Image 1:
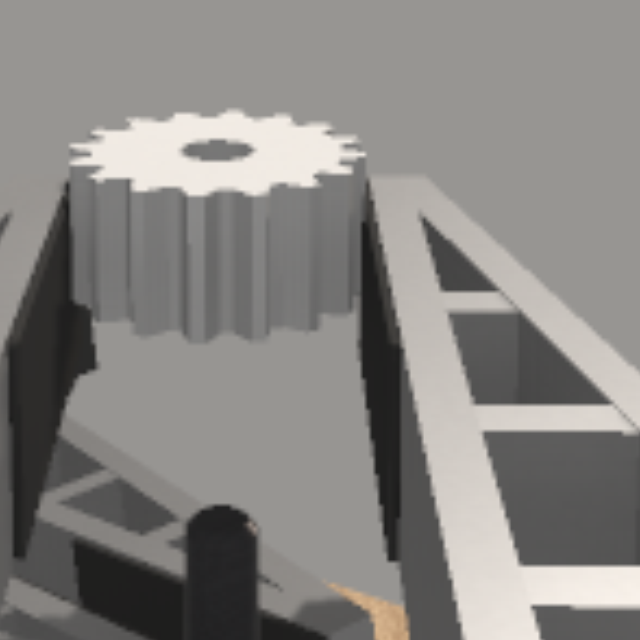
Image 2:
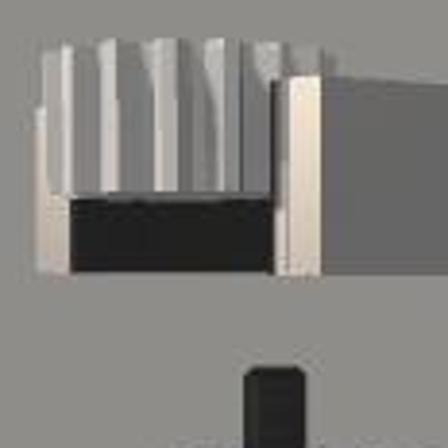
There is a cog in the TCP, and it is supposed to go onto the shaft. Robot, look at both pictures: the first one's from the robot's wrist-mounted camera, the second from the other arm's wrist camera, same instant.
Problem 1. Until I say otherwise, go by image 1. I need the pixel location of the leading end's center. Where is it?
(218, 285)
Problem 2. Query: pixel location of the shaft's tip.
(220, 518)
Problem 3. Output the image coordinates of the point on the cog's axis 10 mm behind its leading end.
(217, 173)
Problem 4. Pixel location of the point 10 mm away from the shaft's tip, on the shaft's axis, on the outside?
(219, 402)
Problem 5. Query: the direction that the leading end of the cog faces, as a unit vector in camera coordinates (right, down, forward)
[0.01, 0.99, 0.17]
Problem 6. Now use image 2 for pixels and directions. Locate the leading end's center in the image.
(191, 196)
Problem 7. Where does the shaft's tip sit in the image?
(275, 367)
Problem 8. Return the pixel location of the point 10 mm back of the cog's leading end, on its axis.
(190, 81)
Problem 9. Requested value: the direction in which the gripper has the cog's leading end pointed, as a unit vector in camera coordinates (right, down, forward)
[0.01, 1.00, 0.00]
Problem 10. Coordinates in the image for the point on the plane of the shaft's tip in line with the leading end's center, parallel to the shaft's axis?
(192, 374)
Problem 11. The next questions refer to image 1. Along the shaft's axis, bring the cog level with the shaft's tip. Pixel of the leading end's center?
(219, 455)
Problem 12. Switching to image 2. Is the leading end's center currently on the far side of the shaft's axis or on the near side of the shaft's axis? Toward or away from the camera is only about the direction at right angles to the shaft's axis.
Near side
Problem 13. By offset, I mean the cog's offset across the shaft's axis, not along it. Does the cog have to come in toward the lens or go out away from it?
out
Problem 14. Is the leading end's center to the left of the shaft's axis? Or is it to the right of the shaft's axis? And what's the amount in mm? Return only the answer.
7 mm left
